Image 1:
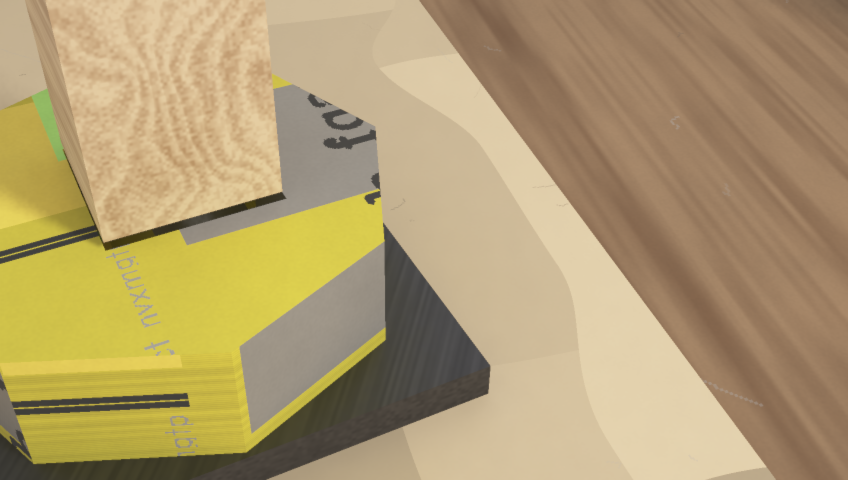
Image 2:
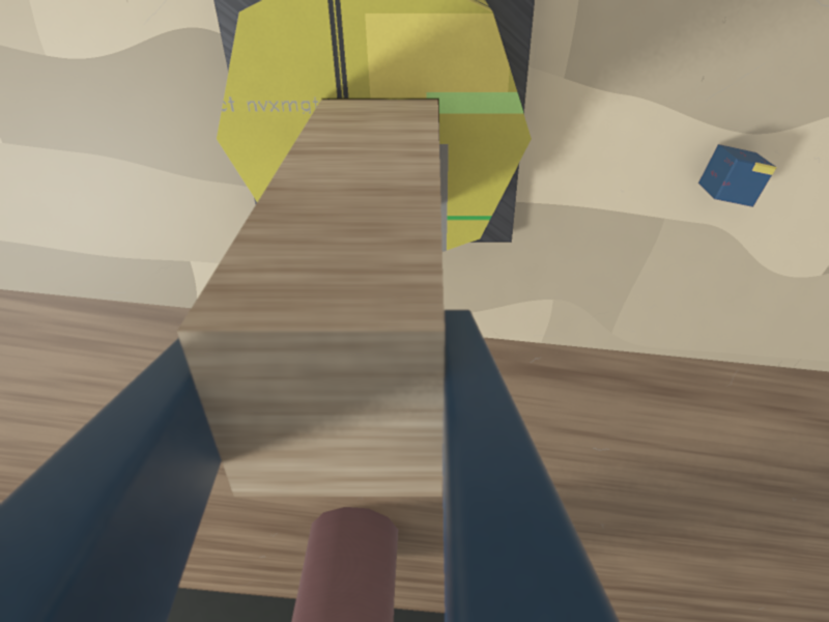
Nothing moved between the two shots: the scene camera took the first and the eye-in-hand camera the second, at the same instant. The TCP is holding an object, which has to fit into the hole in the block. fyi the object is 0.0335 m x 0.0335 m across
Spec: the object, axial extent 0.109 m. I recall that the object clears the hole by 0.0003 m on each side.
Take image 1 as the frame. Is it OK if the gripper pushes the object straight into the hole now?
Yes. It's lined up and straight, so push it straight in.
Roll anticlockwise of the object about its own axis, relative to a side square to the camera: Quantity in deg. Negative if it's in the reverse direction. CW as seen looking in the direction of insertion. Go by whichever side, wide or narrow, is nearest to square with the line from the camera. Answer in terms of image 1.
11
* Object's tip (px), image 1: (168,166)
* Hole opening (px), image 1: (171,173)
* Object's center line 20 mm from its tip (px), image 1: (153,77)
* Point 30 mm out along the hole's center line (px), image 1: (147,36)
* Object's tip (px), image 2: (382,157)
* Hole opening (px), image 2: (383,156)
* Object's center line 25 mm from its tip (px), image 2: (375,190)
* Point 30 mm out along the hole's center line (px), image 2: (375,195)
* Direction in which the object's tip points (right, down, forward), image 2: [0.00, -0.59, 0.81]
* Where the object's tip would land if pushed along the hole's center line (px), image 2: (383,155)
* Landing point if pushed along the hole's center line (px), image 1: (170,174)
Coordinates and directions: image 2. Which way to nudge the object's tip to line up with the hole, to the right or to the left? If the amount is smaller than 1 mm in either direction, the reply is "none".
none
